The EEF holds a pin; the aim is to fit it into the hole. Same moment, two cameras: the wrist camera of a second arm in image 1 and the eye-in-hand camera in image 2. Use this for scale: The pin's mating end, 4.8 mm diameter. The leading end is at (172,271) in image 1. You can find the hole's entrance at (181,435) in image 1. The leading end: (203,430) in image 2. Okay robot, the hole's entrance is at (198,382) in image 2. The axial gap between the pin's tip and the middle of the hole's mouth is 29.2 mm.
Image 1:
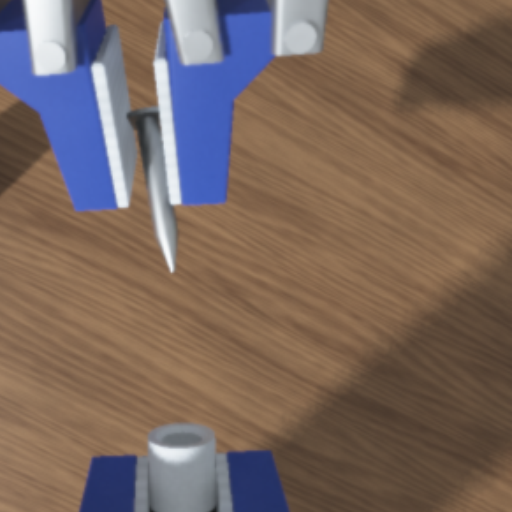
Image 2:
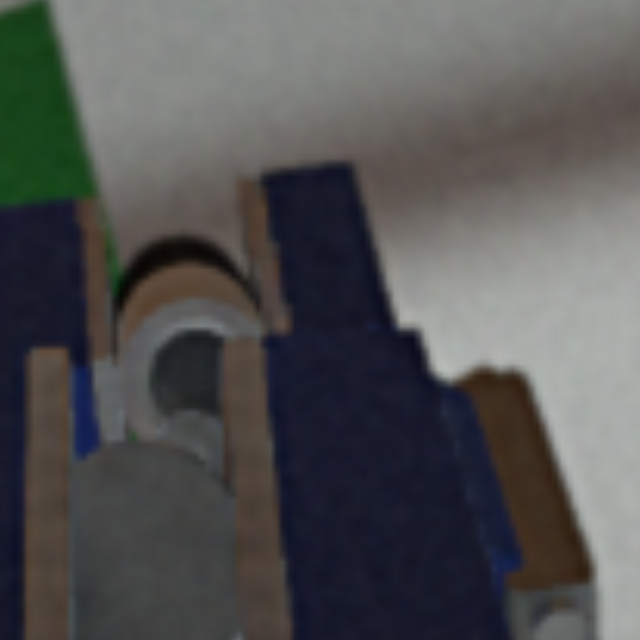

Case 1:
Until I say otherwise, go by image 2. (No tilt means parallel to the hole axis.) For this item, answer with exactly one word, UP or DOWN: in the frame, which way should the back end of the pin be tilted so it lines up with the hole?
DOWN

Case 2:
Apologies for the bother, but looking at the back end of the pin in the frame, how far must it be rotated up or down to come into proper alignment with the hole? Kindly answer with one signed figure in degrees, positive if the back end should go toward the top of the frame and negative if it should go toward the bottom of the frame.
-5°

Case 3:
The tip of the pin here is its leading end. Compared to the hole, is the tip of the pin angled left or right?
Right.

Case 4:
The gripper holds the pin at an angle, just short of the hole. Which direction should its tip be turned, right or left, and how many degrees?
Left, 9 degrees

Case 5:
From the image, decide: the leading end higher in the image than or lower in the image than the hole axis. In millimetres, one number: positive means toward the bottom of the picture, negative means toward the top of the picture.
-5.1

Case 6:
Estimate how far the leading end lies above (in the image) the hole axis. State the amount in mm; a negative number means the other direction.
5.1
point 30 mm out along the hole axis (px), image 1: (176,269)
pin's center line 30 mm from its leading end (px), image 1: (147,124)
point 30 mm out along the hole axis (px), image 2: (226,522)
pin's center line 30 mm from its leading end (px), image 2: (145,558)
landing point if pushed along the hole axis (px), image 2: (180,312)
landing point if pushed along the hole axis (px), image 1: (177,424)
